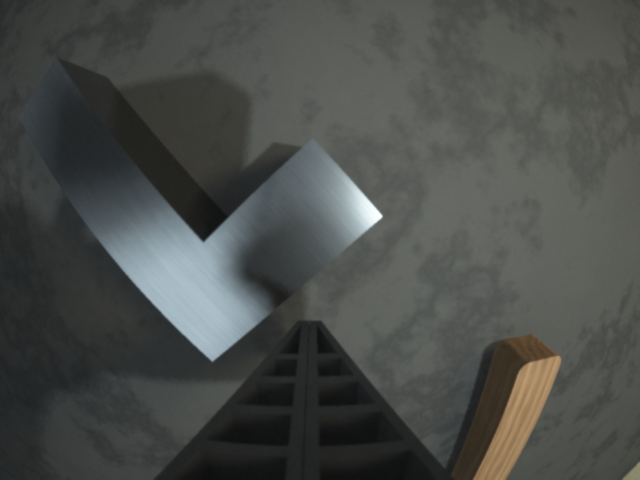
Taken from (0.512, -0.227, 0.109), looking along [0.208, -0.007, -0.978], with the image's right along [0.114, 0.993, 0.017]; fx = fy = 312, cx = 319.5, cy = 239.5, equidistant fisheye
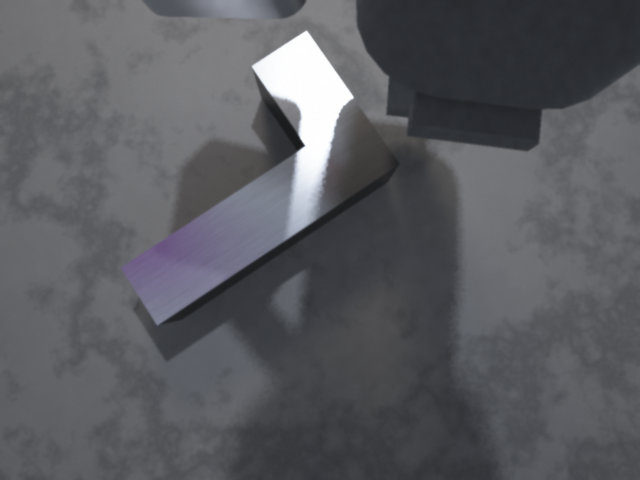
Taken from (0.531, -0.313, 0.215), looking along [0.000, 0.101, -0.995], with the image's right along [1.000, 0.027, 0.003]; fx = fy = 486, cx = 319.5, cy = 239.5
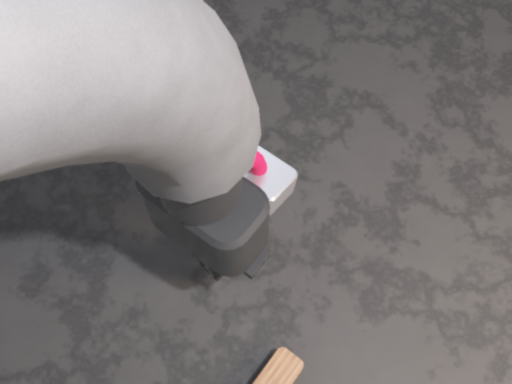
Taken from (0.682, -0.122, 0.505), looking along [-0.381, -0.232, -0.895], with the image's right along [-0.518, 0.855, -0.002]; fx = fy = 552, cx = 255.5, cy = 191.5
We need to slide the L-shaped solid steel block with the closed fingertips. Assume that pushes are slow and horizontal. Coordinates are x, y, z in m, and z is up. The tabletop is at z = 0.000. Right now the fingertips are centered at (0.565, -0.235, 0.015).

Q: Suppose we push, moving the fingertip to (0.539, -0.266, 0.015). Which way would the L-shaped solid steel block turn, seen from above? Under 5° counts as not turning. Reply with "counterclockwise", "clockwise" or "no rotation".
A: clockwise

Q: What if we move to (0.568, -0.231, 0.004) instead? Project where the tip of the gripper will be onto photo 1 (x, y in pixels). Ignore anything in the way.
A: (321, 329)
